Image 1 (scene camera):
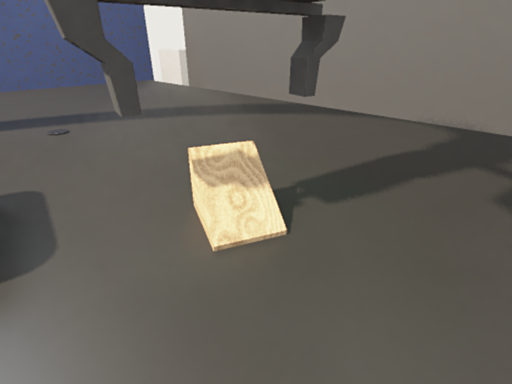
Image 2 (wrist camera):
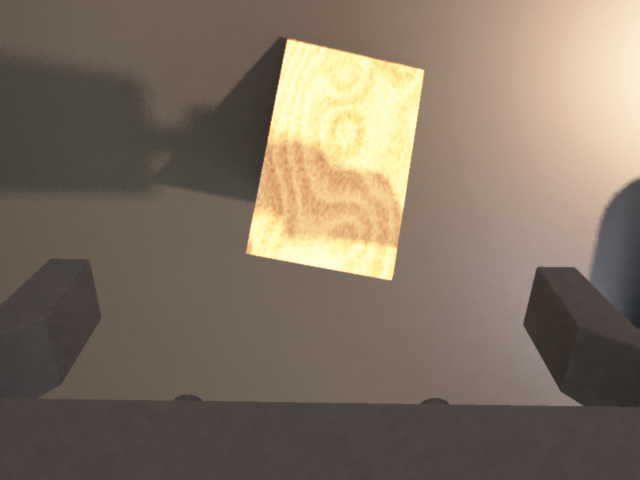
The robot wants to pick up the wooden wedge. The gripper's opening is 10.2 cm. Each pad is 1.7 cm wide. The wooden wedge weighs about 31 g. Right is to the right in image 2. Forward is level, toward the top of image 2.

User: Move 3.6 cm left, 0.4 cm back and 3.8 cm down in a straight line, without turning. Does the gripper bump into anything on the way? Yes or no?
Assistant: Yes
